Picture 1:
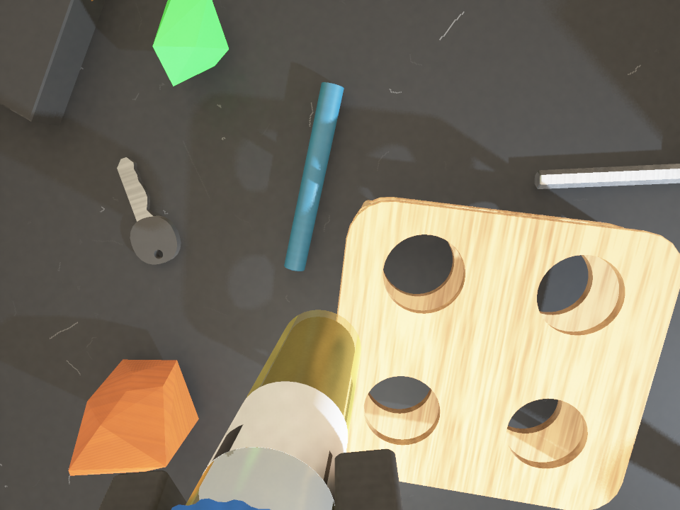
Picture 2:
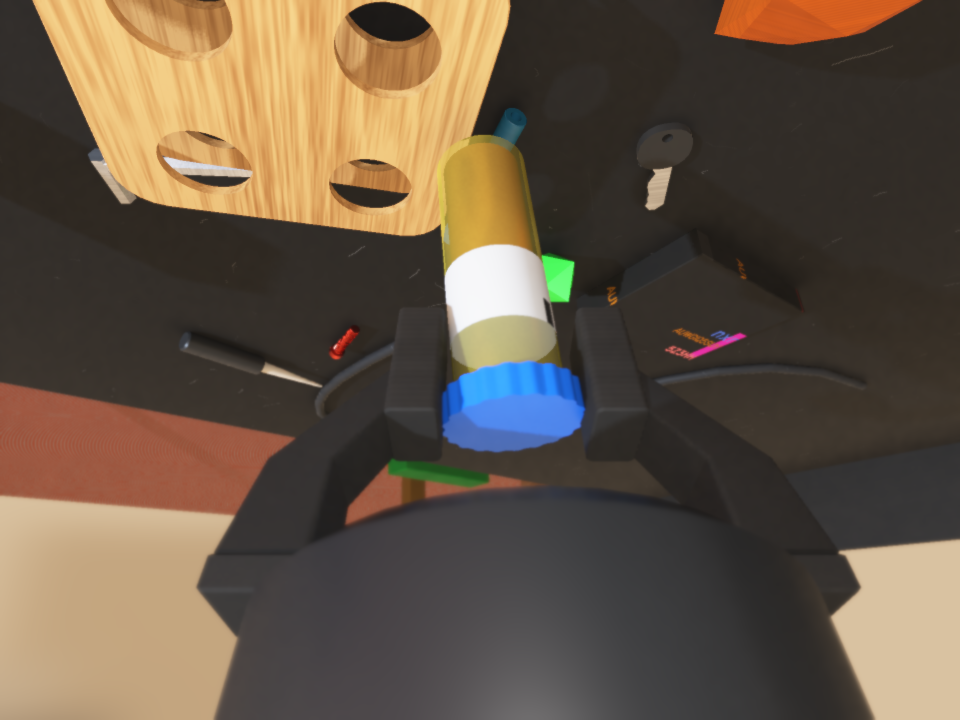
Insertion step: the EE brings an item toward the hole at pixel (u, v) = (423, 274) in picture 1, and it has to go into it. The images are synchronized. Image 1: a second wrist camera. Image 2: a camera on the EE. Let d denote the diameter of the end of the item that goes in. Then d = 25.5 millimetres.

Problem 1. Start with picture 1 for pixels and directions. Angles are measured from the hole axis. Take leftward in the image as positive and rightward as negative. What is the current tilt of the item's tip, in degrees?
-2°
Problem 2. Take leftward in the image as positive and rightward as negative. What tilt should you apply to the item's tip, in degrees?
2°
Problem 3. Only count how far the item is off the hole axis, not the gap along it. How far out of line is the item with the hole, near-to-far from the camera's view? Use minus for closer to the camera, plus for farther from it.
+22.2 mm
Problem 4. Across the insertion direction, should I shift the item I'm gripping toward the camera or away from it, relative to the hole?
I should shift it toward the camera.
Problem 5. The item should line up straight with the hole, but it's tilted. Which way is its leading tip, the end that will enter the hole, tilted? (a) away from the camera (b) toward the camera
b
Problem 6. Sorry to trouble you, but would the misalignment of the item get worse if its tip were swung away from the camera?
No
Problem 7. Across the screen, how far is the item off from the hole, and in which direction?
31.9 mm to the left
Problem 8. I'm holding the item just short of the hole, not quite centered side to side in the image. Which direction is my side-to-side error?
Leftward.
